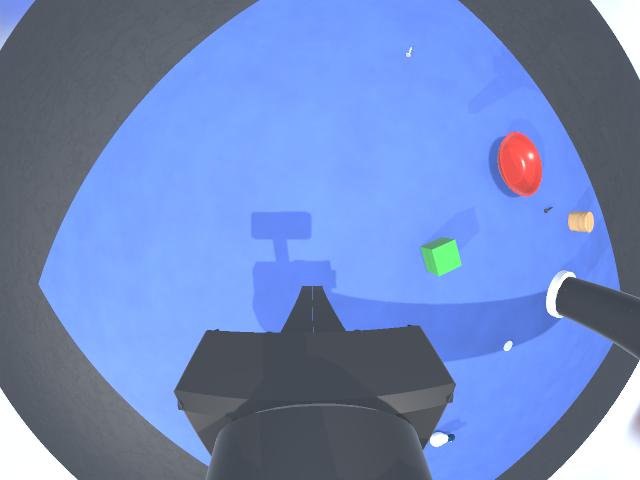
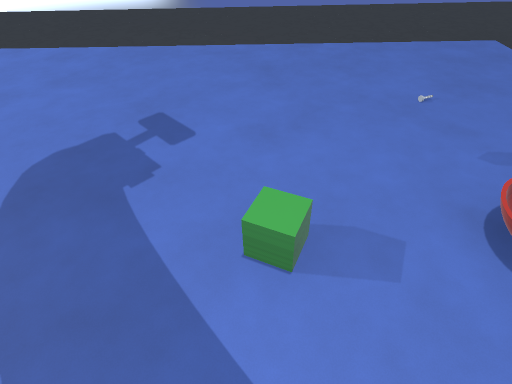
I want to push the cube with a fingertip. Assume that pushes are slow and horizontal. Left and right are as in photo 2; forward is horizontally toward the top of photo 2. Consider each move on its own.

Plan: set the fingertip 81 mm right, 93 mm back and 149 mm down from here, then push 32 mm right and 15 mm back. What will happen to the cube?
It slides, and turns clockwise by about 15° (seen from above).

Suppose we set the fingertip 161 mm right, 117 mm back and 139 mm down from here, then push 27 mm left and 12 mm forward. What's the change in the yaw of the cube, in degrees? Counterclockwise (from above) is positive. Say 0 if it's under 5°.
28

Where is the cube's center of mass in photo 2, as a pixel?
(277, 228)

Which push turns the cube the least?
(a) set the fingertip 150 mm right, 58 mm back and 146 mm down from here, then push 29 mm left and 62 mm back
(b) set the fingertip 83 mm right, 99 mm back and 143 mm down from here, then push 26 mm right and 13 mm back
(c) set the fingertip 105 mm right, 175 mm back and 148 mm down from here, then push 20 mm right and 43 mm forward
(b)

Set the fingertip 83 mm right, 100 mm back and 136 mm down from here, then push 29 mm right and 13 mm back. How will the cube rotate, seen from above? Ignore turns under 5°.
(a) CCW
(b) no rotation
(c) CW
b
